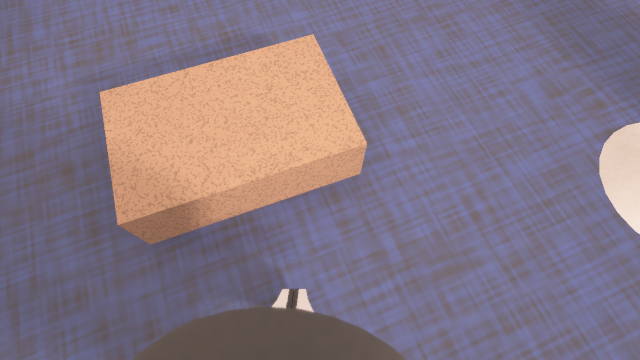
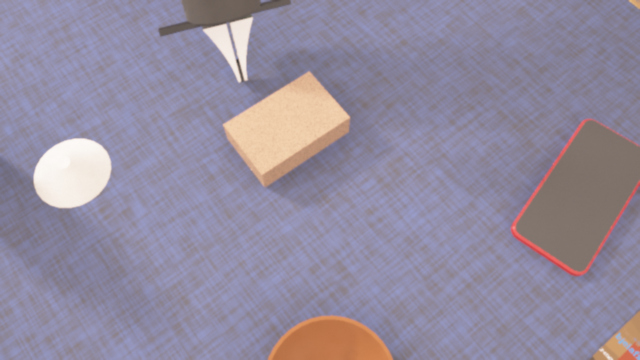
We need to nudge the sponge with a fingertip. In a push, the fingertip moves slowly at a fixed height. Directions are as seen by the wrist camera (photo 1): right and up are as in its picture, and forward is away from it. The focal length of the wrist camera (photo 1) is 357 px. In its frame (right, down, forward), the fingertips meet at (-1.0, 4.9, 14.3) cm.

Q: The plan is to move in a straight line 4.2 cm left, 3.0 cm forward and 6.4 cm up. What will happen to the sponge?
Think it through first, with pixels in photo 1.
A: The push goes from (294, 302) to (211, 148).
In photo 1, it goes mostly up.
The center of mass is at (235, 134). Projected to the push's height, it's at (239, 143).
The push's line passes left of the center of mass.
Pushing up, left of the center of mass, turns it clockwise.
Answer: It slides, and turns clockwise by about 25° (seen from above).
